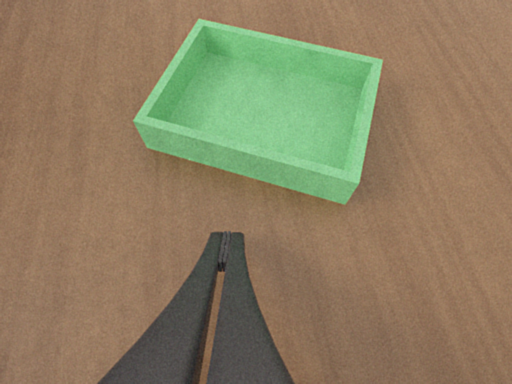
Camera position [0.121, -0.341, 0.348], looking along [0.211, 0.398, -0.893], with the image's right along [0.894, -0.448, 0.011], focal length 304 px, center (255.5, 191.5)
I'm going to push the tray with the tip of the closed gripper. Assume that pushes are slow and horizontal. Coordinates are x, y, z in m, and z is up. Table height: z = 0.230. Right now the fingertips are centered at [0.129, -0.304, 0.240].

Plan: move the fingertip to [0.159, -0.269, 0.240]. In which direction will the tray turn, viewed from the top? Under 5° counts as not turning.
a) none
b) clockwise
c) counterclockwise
a
